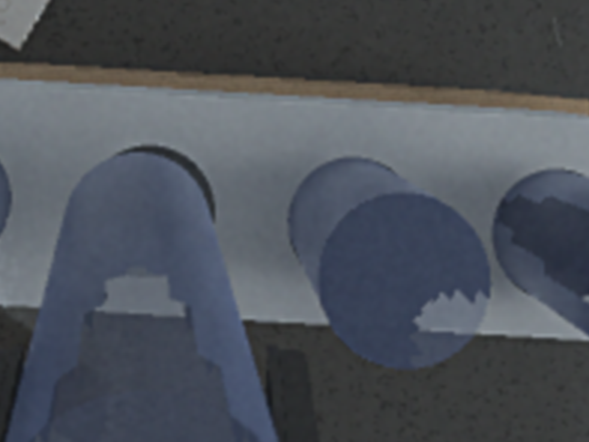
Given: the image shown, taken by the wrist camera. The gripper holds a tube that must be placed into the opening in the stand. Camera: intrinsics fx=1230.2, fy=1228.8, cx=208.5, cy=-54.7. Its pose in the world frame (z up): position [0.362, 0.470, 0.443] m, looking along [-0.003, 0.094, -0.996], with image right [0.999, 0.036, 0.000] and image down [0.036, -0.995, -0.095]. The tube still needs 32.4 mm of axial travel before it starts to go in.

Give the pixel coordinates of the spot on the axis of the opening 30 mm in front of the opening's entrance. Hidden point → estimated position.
(141, 230)
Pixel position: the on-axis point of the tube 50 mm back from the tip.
(138, 301)
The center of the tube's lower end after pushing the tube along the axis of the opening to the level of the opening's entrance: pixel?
(145, 204)
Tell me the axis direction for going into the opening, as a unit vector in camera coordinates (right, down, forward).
[0.00, 0.09, 1.00]
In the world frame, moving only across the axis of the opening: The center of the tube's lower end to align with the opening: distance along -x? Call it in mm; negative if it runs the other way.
-0.8
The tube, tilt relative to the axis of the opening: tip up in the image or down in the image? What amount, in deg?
Up, 5°
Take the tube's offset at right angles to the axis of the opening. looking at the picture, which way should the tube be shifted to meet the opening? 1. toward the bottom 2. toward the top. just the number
1
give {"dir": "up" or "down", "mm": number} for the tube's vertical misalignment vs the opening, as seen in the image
{"dir": "up", "mm": 1.4}
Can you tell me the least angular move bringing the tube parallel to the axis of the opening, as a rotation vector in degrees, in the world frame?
[-5, -4, 0]
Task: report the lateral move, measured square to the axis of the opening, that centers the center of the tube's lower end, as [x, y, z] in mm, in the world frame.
[0.8, -1.3, 0.0]
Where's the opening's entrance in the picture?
(149, 211)
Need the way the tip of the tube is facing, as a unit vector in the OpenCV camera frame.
[-0.06, 0.00, 1.00]
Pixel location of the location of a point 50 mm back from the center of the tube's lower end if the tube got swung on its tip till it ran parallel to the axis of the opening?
(116, 269)
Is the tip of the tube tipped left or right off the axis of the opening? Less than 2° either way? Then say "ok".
Left
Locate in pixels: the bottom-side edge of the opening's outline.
(149, 278)
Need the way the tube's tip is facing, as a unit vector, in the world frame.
[-0.07, 0.09, -0.99]
